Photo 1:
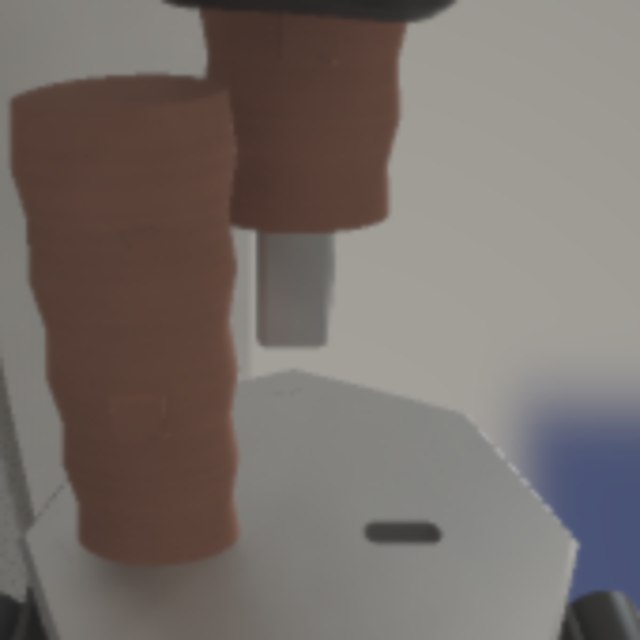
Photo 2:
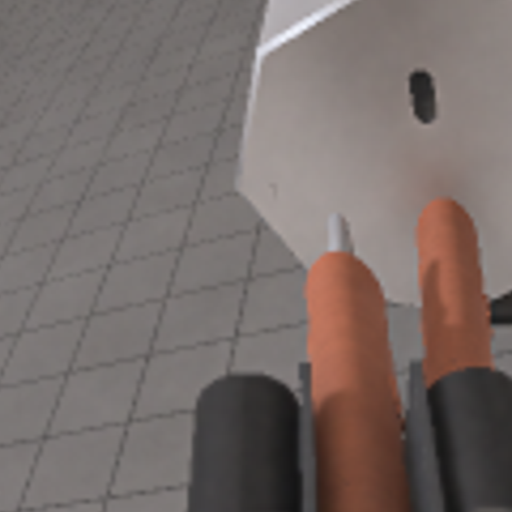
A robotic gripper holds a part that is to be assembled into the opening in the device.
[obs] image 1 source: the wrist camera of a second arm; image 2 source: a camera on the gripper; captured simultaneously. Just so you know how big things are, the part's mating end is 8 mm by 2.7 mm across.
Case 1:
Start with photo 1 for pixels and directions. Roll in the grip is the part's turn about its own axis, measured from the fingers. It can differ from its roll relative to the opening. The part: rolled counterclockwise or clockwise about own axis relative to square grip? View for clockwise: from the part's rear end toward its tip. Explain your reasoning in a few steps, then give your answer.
Across its tip, its midline runs from [255, 341] to [329, 340]
Square in the fingers, that would run from [256, 336] to [329, 345]
So it's rolled about 13° counterclockwise
Answer: counterclockwise

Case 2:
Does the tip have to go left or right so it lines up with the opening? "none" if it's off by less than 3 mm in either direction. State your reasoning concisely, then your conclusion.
Tip at [292, 340], opening at [402, 532]
Gap along the axis ≈ 15.1 mm
Pushed straight in, it lands at [288, 446]
Its miss has a component of 122.9 px left
Scale that way ≈ 8.84 px/mm
Offset = 122.9 / 8.84 = 13.9 mm
Answer: right

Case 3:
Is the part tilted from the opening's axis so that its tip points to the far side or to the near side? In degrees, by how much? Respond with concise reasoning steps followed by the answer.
Tip at [292, 340]
30 mm back along its center line: [302, 79]
If it were straight, that would be at [301, 71]
The difference has a component of 7.3 px to the near side
At about 3.11 px/mm, that's 7.3 / 3.11 = 2.3 mm
Its rear end leans asin(2.3 / 30) = 4° that way, so its tip points to the far side
Answer: 4 degrees to the far side

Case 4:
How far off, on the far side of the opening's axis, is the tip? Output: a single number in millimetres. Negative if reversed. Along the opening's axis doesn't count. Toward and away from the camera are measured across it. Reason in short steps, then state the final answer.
Photo 1: tip at [292, 340], opening at [402, 532]
Photo 2: tip at [340, 235], opening at [423, 97]
Let g be the gap along the axis, d the offset away from photo 1's camera, and s the offset to the right in photo 1
s ≈ -13.9 mm
In photo 1 it looks 18.3 mm out along the axis: 0.71 g + 0.7 d + 0.07 s = 18.3
In photo 2 it looks -13.3 mm across the axis (right is positive): -1.0 d + 0.08 s = -13.3
Solving: g = 15.1 mm, d = 12.2 mm
Answer: 12.2
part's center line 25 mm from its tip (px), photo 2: [350, 349]
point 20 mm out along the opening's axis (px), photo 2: [430, 166]
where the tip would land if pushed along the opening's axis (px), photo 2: [343, 179]

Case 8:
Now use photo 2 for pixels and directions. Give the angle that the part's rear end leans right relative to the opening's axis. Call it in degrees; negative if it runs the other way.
4

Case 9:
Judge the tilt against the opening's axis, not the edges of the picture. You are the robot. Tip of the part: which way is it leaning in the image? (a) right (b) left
b
